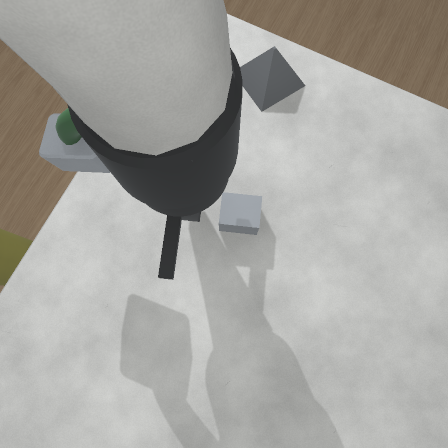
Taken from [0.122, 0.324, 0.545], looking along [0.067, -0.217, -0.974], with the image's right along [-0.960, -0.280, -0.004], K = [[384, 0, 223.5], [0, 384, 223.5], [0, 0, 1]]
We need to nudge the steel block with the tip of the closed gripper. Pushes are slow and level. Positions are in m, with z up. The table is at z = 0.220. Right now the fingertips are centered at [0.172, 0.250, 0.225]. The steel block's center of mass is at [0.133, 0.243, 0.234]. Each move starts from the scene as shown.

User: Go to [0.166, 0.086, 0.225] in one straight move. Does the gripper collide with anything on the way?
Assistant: Yes

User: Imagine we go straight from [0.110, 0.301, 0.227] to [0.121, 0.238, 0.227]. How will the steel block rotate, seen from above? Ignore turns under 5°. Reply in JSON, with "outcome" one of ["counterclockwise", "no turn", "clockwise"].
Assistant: {"outcome": "counterclockwise"}

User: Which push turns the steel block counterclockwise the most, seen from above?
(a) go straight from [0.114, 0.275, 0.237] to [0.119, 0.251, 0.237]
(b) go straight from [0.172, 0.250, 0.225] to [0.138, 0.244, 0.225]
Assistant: (a)
